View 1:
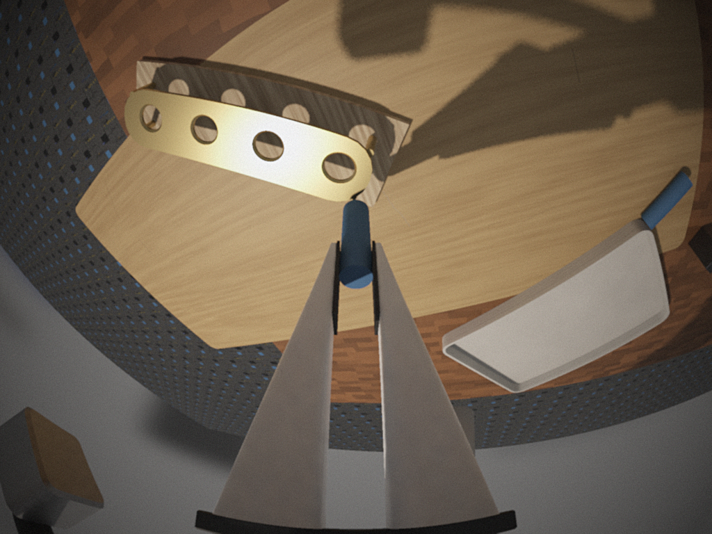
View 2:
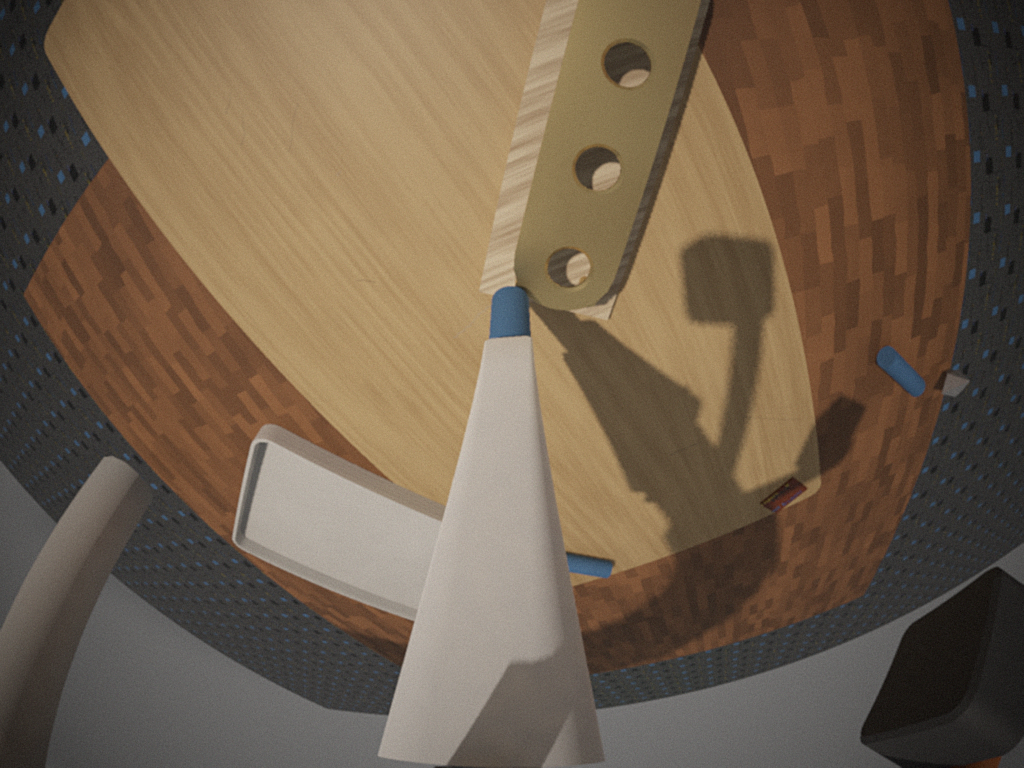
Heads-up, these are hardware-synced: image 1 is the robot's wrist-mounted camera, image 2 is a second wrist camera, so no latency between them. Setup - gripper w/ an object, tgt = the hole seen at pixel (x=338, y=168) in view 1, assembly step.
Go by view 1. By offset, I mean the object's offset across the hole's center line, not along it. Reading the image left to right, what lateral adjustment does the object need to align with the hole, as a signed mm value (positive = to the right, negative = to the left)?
-15.4 mm

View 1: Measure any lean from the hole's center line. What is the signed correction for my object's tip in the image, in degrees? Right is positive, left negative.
7°

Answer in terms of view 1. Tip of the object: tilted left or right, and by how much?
Left by 7°

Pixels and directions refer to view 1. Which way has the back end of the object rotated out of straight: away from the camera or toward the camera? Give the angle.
Toward the camera, 3°

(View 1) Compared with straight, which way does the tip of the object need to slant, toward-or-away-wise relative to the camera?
Toward the camera

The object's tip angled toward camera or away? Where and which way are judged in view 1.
away

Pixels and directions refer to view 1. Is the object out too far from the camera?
Yes
